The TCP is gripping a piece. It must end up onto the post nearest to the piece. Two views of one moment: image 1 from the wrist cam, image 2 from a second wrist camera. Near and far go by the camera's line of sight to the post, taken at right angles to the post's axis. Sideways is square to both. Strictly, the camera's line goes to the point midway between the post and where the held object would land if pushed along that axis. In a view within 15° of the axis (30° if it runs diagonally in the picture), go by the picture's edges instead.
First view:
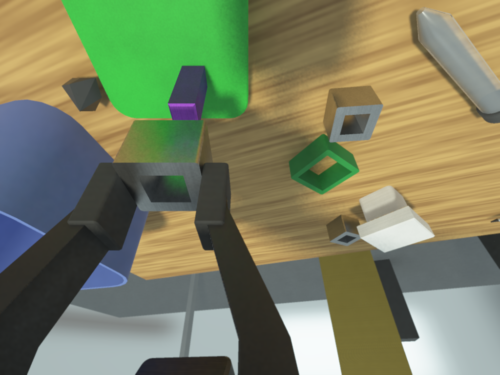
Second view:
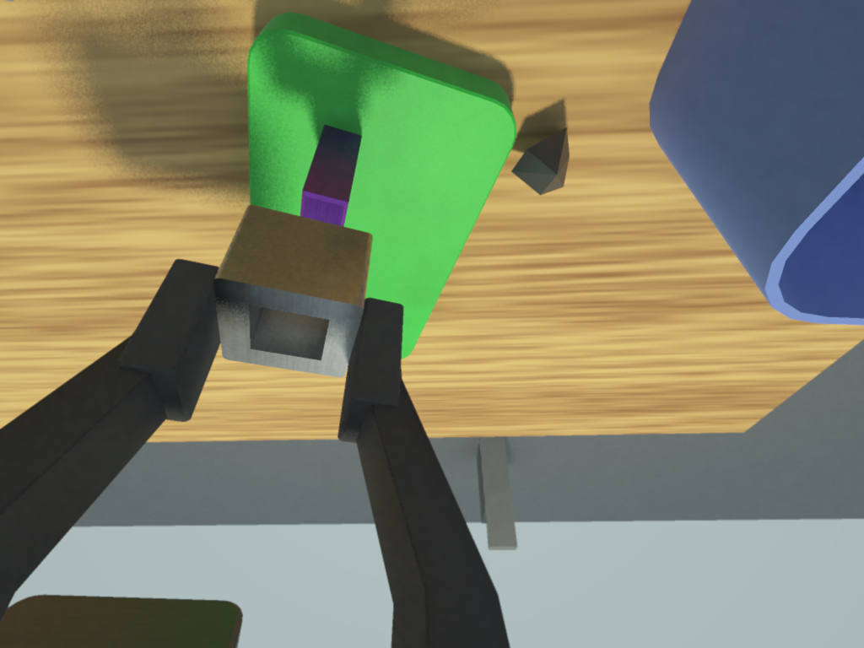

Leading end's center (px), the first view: x=177, y=147
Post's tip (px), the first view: x=183, y=116
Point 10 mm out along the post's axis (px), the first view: x=179, y=131
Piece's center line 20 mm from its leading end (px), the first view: x=166, y=188
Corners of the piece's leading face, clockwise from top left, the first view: x=132, y=119, x=206, y=119, x=214, y=170, x=154, y=170
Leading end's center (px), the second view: x=307, y=262
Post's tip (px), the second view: x=322, y=216
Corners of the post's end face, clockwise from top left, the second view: x=304, y=196, x=344, y=206, x=338, y=235, x=301, y=226
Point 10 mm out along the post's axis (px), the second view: x=315, y=242
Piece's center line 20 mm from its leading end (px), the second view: x=288, y=332
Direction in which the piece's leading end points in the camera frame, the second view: [0.00, -0.77, 0.64]
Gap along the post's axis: 18.5 mm
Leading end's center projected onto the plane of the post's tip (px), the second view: x=321, y=212
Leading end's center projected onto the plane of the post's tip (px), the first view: x=185, y=118
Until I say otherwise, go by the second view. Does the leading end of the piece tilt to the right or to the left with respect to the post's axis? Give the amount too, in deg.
0°
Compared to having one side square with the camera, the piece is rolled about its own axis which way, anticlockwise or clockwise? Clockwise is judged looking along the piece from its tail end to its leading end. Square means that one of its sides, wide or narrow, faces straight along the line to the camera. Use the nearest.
Anticlockwise
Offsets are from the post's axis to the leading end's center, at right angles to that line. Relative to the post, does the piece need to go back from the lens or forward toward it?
Back from the lens, 1.1 mm.
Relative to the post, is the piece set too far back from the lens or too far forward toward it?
Too far forward toward the lens, 1.1 mm.
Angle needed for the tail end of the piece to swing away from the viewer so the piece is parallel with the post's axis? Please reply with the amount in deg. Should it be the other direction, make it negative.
0
